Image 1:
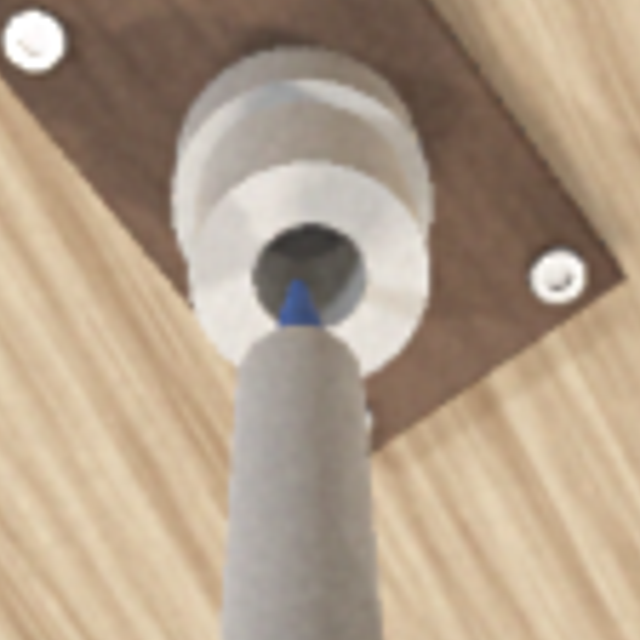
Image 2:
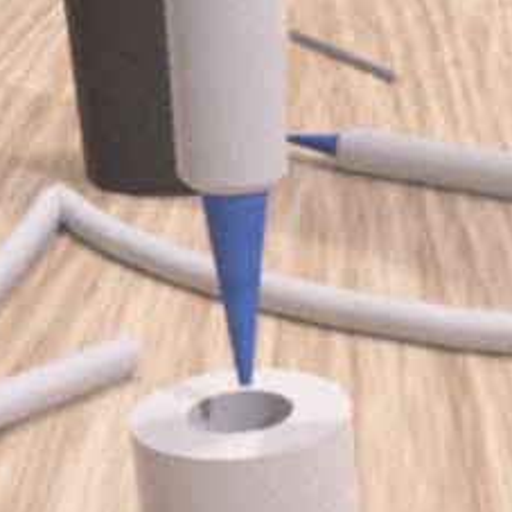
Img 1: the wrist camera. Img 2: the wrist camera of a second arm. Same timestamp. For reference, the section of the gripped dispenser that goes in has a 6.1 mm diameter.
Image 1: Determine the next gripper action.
It's lined up and straight, so slide it straight in.
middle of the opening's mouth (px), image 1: (310, 278)
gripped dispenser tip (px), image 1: (299, 286)
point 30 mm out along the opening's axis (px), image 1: (324, 421)
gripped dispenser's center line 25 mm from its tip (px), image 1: (300, 411)
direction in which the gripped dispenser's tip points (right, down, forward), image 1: [-0.03, -0.39, 0.92]
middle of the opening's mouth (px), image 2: (240, 411)
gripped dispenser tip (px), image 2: (245, 384)
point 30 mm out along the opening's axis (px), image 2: (210, 90)
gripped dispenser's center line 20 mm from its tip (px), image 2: (233, 171)
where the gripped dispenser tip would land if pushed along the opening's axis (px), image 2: (248, 414)
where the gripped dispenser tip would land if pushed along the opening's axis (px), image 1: (297, 274)

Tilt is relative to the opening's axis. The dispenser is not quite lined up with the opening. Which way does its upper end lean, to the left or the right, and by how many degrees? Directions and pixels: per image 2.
To the right, 2°

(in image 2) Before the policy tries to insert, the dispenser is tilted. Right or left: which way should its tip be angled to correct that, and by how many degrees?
Right, 2 degrees

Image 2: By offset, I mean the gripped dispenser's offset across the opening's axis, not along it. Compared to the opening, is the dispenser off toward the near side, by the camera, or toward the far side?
Toward the near side, 0.8 mm.

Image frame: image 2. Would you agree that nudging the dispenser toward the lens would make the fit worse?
Yes

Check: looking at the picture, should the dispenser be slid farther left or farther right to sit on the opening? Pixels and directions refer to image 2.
Farther left

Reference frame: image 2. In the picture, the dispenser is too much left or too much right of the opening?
Too much right
